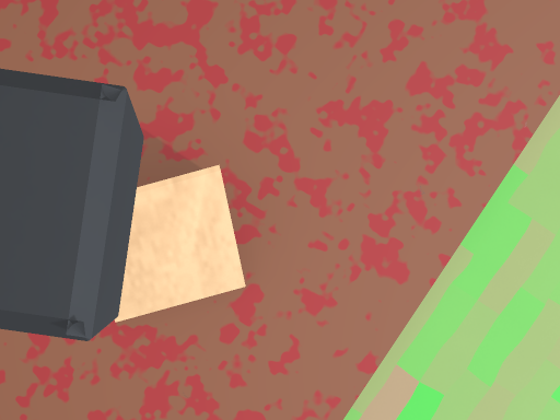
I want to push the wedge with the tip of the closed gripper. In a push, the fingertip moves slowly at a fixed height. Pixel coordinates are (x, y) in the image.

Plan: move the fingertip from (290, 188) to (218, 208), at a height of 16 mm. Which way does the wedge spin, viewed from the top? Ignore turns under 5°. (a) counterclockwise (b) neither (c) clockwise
b
